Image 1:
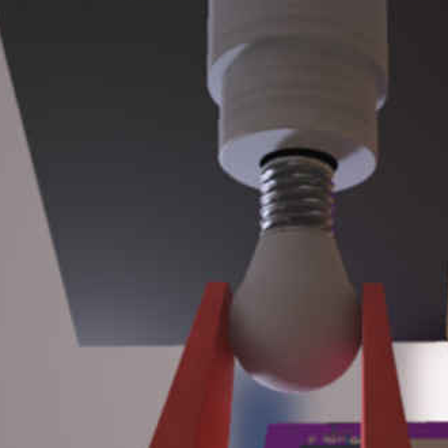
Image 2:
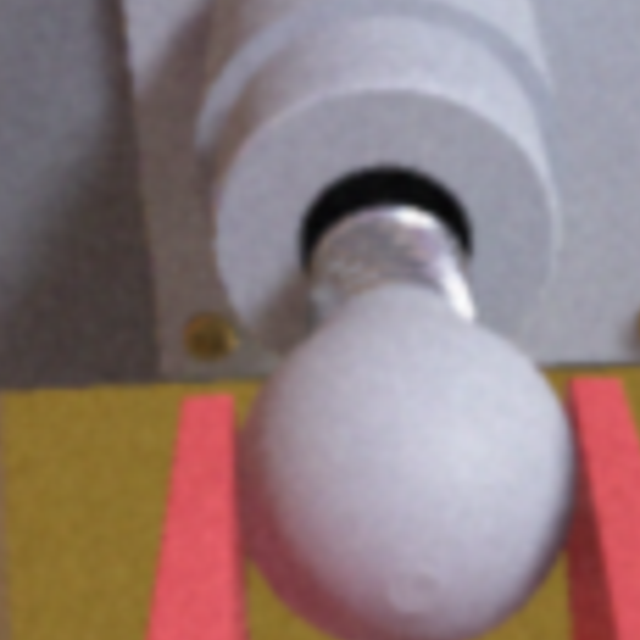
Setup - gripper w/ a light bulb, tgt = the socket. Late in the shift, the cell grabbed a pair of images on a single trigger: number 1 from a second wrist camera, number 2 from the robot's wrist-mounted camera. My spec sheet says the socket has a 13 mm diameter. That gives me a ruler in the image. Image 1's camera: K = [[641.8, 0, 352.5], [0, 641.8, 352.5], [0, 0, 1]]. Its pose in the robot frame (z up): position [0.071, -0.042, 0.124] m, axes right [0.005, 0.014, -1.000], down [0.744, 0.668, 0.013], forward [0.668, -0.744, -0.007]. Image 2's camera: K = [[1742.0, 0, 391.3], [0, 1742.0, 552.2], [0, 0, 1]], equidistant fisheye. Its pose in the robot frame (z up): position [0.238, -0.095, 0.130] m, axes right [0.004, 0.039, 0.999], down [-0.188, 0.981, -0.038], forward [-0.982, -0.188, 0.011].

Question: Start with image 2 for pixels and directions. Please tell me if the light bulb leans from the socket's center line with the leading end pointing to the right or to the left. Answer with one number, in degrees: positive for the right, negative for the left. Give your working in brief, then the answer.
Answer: Leading end at [387, 276]
30 mm back along its center line: [408, 529]
If it were straight, that would be at [402, 529]
The difference has a component of 6.1 px to the right
At about 16.93 px/mm, that's 6.1 / 16.93 = 0.4 mm
Its rear end leans asin(0.4 / 30) = 1° that way, so its leading end points to the left
=> -1
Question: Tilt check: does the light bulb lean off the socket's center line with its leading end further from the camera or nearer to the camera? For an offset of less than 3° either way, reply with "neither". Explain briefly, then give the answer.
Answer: If it were straight, the light bulb would be seen about 30° from end-on
It's seen about 30° from end-on
Its rear end leans 30 - 30 = 0°
=> neither
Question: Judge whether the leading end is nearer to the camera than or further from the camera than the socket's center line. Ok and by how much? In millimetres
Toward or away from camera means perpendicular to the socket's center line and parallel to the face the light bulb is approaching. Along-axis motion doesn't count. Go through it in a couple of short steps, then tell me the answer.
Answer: Image 2: leading end at [387, 276], socket at [385, 243]
Image 1: leading end at [298, 171], socket at [299, 165]
Let g be the gap along the axis, d the offset away from image 2's camera, and s the offset to the right in image 2
s ≈ 0.0 mm
In image 2 it looks 2.4 mm out along the axis: 0.48 g + 0.88 d = 2.4
In image 1 it looks 0.9 mm out along the axis: 0.91 g - 0.41 d + 0.04 s = 0.9
Solving: g = 1.8 mm, d = 1.8 mm
=> 1.8 mm further
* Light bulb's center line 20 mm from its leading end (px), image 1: [296, 292]
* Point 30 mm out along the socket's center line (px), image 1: [299, 346]
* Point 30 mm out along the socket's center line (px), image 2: [400, 487]
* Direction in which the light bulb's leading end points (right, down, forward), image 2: [-0.04, -0.63, 0.78]
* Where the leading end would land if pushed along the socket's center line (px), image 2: [386, 264]
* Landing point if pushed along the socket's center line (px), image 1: [298, 160]
